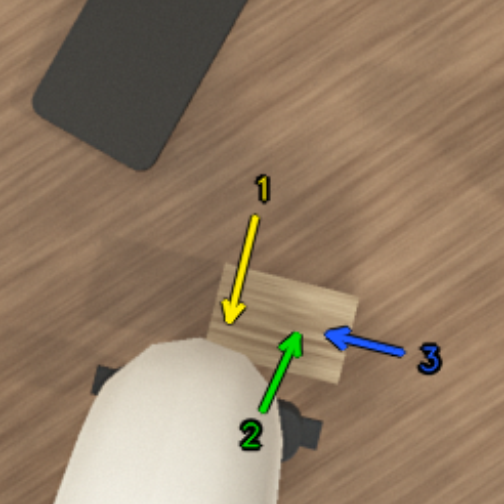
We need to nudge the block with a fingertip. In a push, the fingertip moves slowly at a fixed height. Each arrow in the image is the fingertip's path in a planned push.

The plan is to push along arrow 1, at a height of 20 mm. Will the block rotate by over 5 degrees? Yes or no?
Yes
